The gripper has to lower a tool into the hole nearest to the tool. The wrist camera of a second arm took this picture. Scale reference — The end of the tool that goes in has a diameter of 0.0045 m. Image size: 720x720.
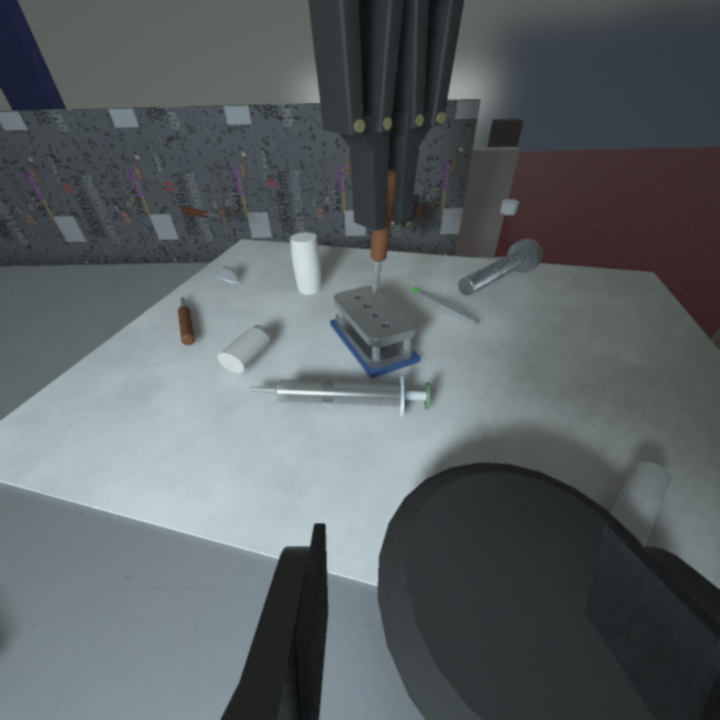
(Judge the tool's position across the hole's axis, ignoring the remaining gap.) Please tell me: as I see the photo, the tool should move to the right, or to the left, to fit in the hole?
To the right
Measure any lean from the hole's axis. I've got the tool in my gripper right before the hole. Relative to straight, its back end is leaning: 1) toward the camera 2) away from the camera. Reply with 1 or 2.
1
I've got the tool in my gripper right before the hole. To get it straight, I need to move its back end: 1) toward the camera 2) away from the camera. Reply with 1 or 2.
2
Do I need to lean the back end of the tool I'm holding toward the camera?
No.
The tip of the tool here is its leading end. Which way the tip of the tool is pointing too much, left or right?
It points too much to the left.
